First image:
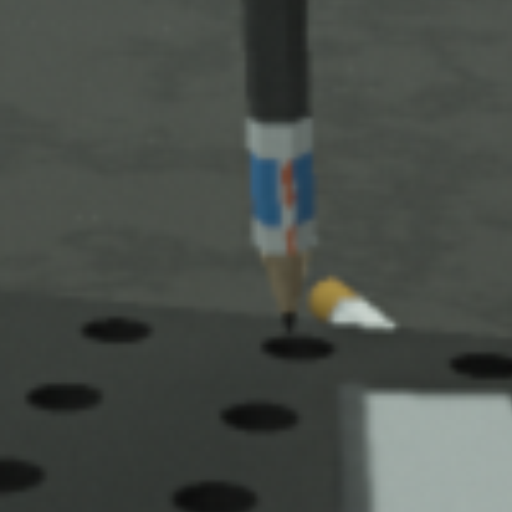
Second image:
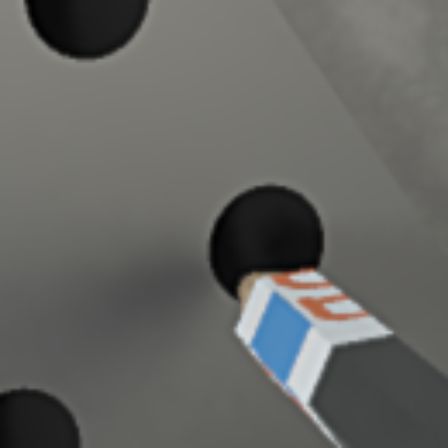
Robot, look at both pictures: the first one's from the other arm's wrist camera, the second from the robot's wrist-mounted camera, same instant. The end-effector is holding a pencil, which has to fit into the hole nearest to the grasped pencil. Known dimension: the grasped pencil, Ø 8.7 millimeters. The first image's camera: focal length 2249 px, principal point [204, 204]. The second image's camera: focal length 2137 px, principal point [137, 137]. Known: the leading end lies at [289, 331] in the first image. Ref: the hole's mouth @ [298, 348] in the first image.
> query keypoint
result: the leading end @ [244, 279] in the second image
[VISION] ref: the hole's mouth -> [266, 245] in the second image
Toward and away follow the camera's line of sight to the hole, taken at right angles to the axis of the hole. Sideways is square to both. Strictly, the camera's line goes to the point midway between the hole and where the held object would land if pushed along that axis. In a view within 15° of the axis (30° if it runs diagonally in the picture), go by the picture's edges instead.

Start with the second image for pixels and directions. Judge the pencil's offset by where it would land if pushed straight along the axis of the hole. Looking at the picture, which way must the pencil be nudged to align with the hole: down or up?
Up

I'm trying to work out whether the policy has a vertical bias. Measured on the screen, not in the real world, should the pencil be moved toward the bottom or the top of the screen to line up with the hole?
Top

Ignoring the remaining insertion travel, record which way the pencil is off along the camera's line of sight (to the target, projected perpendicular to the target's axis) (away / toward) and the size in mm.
Toward, 2.0 mm

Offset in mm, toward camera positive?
2.0 mm
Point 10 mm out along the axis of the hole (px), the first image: [300, 281]
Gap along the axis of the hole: 3.8 mm
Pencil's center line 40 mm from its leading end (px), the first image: [276, 58]

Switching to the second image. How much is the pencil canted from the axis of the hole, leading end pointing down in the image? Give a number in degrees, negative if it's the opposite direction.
-3.5
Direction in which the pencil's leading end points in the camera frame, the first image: [0.06, 0.93, 0.36]
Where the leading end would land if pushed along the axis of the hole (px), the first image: [288, 356]

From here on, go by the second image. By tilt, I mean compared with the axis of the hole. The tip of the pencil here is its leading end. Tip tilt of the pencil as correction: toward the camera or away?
As correction, the tip should be tilted 4.7° toward the camera.

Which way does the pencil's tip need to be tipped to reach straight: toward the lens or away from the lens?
Toward the lens, by 4.7°.
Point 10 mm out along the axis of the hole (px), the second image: [313, 272]
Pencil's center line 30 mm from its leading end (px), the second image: [359, 384]
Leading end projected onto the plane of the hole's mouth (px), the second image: [228, 269]
